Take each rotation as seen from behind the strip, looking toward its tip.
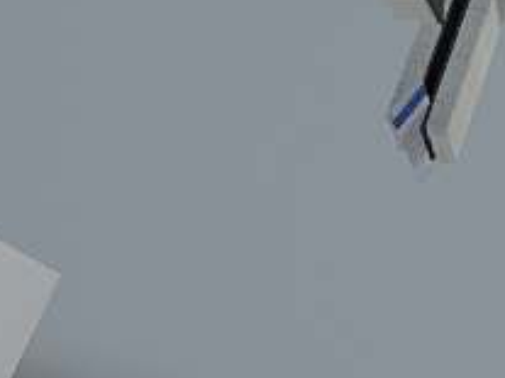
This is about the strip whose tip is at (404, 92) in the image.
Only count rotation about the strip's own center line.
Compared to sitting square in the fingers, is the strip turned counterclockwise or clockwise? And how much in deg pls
18° counterclockwise
